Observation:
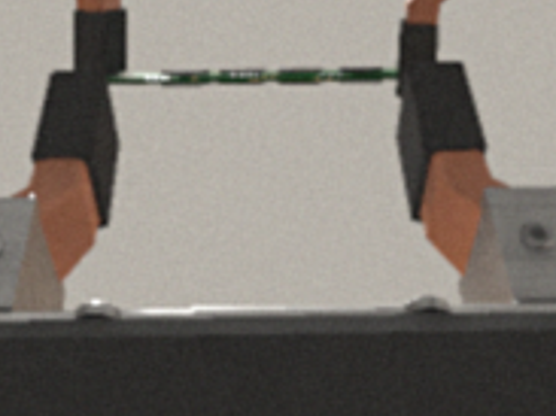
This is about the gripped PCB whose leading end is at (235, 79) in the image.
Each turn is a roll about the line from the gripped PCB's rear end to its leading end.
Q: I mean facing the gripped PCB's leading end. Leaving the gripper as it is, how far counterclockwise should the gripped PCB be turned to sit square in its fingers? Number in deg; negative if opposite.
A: -4
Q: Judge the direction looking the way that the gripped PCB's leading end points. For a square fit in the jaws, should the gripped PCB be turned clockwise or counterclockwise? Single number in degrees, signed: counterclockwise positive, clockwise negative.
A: +4
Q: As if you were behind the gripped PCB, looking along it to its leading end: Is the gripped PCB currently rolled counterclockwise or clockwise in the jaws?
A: Clockwise
